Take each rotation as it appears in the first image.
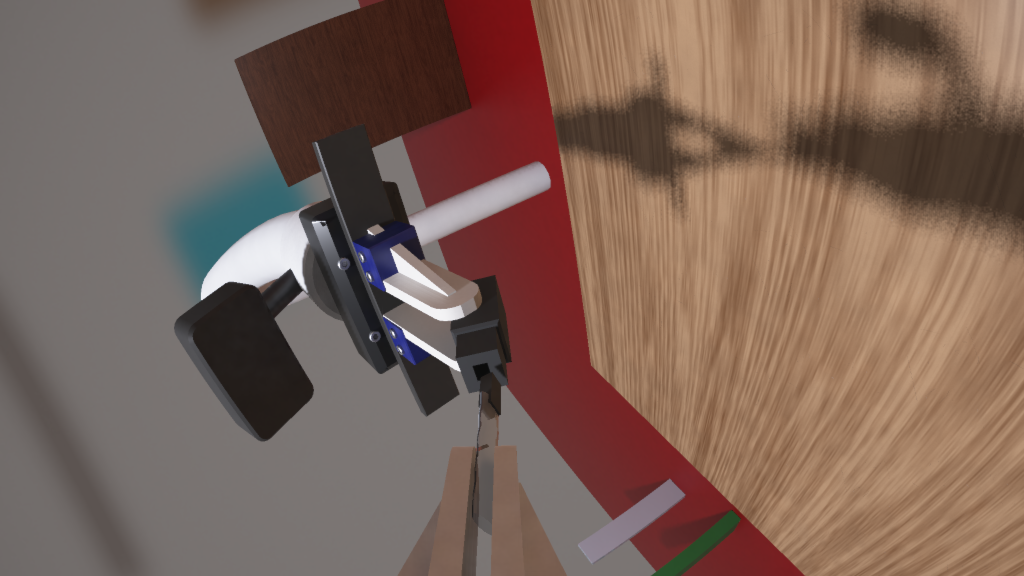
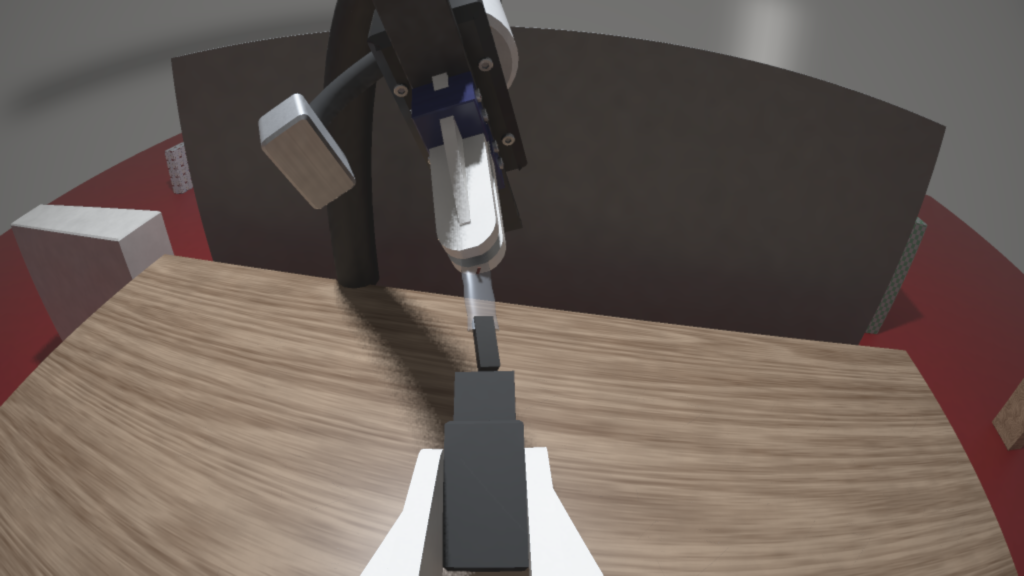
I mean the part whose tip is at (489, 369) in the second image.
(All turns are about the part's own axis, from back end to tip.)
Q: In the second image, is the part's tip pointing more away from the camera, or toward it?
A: toward
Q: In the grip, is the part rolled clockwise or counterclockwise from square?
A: counterclockwise
